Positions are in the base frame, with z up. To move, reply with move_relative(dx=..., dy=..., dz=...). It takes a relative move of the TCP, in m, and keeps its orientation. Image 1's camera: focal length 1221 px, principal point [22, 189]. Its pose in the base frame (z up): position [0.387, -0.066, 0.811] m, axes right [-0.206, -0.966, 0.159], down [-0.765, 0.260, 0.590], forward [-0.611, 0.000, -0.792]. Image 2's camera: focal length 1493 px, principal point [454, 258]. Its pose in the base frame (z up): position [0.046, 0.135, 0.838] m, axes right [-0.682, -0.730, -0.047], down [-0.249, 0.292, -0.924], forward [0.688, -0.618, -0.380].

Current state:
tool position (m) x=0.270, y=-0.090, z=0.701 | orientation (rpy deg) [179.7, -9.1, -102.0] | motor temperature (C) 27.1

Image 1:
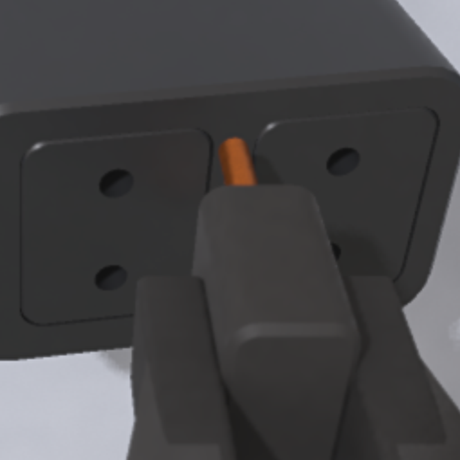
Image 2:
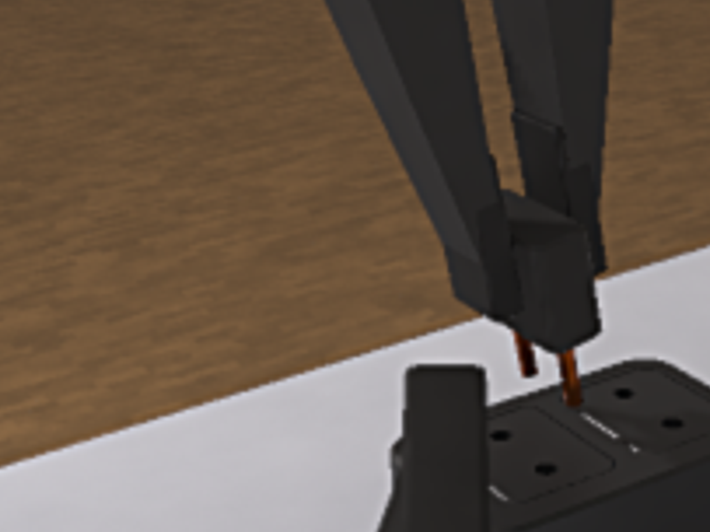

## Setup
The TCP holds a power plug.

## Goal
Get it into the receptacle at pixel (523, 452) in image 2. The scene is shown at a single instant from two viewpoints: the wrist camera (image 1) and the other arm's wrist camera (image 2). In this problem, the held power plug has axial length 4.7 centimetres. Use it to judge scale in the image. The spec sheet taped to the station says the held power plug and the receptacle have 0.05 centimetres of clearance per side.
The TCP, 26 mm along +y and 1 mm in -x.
move_relative(dx=-0.001, dy=0.026, dz=0.000)
